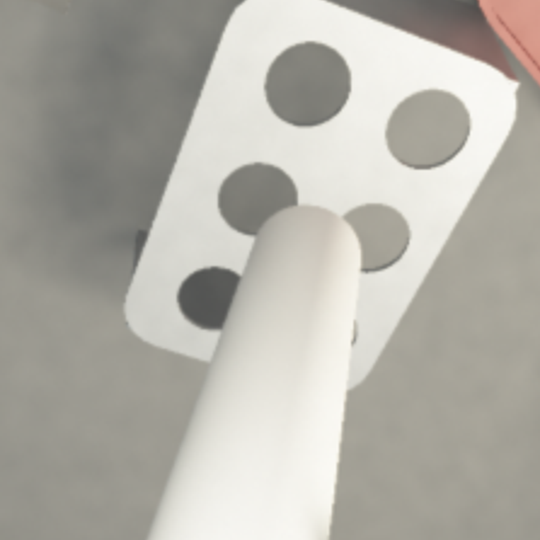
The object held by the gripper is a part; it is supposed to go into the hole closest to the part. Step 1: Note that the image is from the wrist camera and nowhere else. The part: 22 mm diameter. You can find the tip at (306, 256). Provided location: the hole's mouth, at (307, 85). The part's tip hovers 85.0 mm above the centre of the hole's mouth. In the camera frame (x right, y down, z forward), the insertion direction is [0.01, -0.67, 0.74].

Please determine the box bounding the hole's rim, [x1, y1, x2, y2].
[264, 41, 351, 127]
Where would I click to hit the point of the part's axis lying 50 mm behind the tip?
(280, 366)
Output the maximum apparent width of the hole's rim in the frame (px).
89 px
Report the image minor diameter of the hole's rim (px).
83 px
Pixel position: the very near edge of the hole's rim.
(302, 42)
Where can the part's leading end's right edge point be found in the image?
(355, 251)
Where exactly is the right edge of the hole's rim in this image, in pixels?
(351, 77)
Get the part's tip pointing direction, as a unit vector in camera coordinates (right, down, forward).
[0.16, -0.53, 0.83]
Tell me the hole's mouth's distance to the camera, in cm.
29.8 cm
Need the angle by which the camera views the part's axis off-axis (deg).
21 degrees
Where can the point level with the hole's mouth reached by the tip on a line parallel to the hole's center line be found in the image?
(287, 85)
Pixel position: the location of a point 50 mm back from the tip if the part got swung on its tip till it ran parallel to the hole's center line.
(323, 412)
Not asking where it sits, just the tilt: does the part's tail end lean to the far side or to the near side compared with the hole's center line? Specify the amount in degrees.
near side, 11 degrees
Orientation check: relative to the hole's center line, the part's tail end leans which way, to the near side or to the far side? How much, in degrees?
near side, 11 degrees
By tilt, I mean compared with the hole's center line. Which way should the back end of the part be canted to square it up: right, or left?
It should be canted right.
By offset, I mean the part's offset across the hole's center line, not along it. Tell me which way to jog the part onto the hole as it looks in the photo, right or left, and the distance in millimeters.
Right, 5 millimeters
